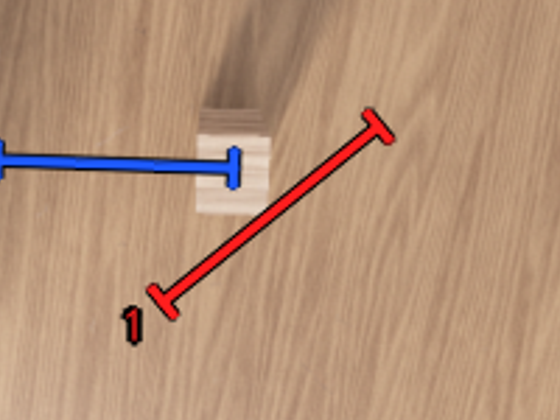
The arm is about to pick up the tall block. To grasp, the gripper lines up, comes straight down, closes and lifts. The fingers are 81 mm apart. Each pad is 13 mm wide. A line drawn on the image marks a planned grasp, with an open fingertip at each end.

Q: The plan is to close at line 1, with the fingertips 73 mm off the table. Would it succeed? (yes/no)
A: no
